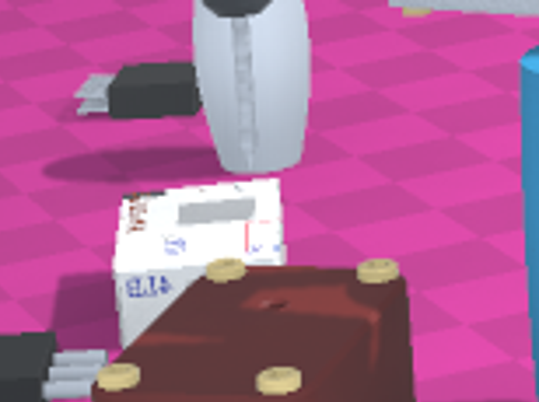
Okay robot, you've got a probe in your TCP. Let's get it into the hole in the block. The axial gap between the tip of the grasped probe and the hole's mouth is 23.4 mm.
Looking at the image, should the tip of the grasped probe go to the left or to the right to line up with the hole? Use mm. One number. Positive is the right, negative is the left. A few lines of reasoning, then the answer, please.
Lower end at (250, 169), hole at (273, 304)
Gap along the axis ≈ 23.4 mm
Pushed straight in, it lands at (262, 304)
Its miss has a component of 10.9 px to the left
Scale that way ≈ 6.01 px/mm
Offset = 10.9 / 6.01 = 1.8 mm
=> 1.8

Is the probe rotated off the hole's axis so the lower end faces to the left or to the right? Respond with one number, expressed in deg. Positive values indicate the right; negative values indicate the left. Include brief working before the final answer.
Lower end at (250, 169)
20 mm back along its center line: (242, 48)
If it were straight, that would be at (239, 50)
The difference has a component of 2.4 px to the right
At about 6.2 px/mm, that's 2.4 / 6.2 = 0.4 mm
Its top leans asin(0.4 / 20) = 1° that way, so its lower end points to the left
=> -1

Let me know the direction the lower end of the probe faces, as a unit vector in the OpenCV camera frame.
[0.11, 0.91, 0.40]
